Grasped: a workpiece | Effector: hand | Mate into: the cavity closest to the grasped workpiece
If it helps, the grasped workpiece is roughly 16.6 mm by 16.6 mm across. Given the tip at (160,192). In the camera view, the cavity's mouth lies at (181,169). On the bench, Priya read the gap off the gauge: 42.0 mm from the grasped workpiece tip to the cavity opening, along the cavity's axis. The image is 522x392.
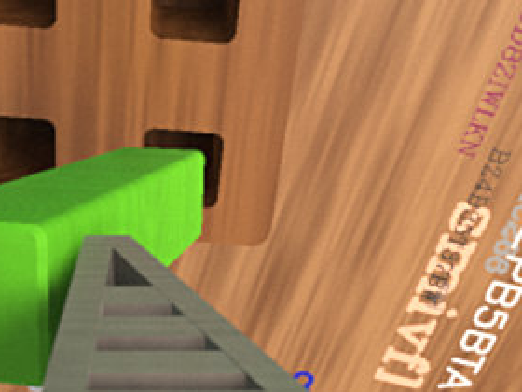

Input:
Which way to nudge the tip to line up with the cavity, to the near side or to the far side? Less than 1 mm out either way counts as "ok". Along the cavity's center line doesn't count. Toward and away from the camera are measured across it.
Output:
Far side
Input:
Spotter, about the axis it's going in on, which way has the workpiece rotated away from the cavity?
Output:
Counterclockwise
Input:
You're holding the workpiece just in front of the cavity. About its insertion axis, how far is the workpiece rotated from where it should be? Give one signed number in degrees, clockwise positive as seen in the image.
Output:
-5°
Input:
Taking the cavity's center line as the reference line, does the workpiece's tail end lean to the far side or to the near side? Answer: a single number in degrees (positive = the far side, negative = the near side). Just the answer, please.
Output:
-13
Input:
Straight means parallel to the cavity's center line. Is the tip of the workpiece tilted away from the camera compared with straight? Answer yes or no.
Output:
yes
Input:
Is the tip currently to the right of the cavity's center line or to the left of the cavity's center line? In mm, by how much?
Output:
Left, 4.2 mm
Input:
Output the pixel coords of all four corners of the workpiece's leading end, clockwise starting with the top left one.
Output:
(123,150), (200,154), (198,233), (122,228)
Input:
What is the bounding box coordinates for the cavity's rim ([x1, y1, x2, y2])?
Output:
[138, 127, 225, 209]
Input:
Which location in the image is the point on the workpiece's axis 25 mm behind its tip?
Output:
(123,213)
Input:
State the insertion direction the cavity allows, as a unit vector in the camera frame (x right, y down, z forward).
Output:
[0.00, -0.49, 0.87]
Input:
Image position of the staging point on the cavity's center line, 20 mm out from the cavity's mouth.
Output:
(180,201)
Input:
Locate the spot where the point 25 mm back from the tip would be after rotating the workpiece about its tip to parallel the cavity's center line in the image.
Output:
(157,249)
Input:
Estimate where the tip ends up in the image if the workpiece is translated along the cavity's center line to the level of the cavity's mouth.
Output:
(165,125)
